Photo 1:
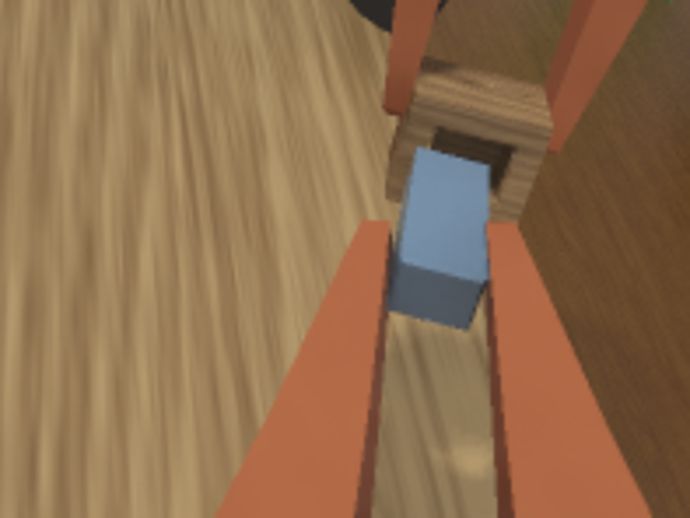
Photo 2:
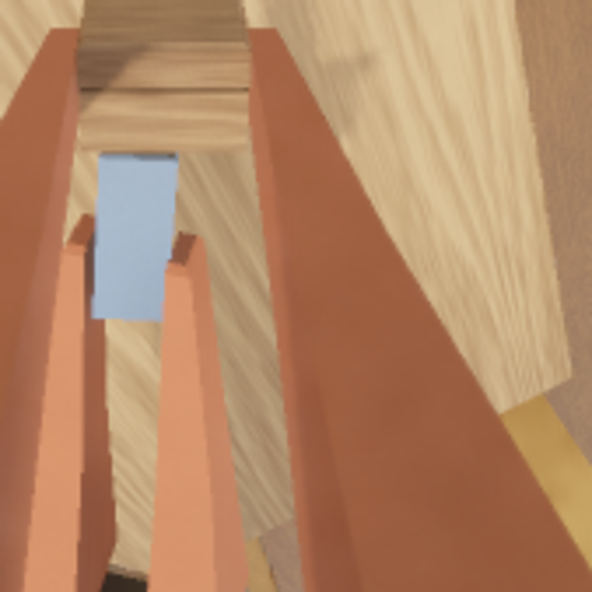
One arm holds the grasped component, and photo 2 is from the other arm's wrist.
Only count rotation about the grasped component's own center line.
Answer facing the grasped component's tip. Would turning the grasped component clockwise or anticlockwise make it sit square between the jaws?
clockwise

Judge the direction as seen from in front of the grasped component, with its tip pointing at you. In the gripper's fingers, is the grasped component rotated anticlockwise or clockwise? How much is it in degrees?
anticlockwise, 14.8°

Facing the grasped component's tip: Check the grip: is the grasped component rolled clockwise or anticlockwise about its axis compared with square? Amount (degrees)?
anticlockwise, 14.8°

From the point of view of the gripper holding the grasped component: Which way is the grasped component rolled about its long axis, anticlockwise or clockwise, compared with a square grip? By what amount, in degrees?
clockwise, 14.8°
